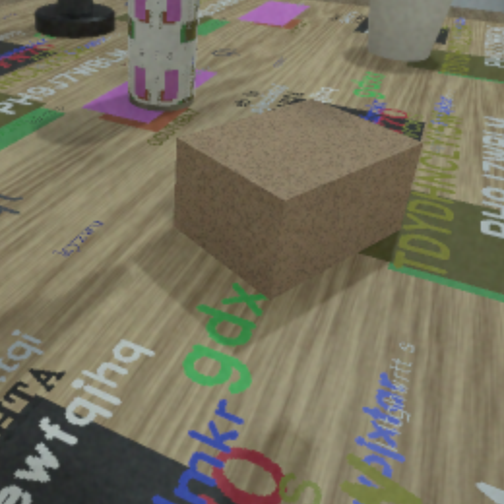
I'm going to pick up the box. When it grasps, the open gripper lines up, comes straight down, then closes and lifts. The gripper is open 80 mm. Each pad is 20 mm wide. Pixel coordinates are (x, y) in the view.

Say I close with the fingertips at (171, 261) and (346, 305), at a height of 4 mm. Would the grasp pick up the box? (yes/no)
no
